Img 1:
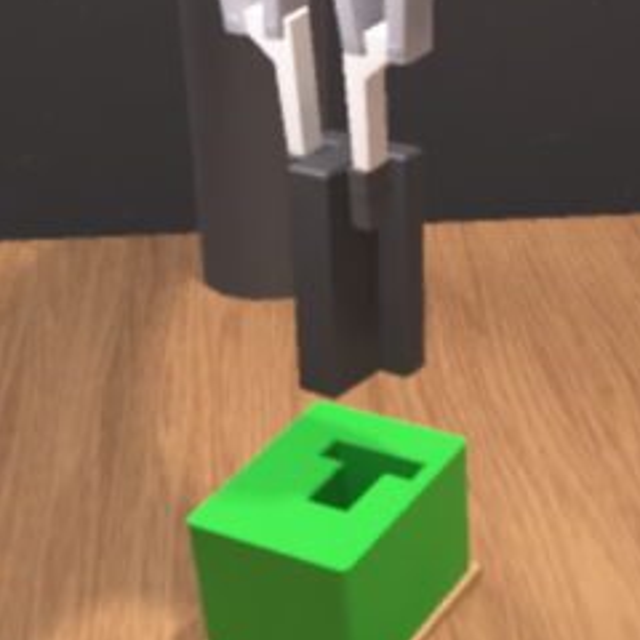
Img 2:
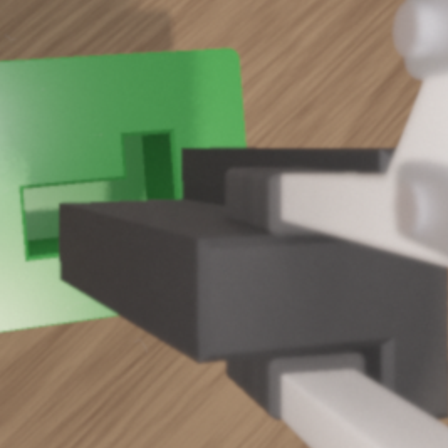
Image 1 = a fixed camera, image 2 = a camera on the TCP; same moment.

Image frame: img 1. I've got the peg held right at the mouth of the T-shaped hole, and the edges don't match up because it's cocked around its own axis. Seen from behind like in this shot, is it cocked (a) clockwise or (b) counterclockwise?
a

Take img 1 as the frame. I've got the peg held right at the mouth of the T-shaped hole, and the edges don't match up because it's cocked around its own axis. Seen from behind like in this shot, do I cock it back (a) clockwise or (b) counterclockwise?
b

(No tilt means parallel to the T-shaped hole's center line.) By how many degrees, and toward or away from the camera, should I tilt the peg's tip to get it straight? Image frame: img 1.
4 degrees, away from the camera.

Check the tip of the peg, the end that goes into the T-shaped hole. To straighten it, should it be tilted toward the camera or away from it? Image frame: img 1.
Away from it

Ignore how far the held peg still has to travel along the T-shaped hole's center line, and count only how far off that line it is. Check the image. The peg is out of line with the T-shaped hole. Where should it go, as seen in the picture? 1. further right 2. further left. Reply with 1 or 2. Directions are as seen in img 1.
2

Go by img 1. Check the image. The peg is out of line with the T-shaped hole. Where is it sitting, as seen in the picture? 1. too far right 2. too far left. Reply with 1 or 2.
1

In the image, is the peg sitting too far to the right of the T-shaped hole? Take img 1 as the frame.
Yes

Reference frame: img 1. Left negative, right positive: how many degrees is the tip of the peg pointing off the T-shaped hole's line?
-3°

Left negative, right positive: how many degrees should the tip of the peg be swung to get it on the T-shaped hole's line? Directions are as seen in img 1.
3°

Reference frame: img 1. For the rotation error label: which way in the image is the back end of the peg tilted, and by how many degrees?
Right, 3°
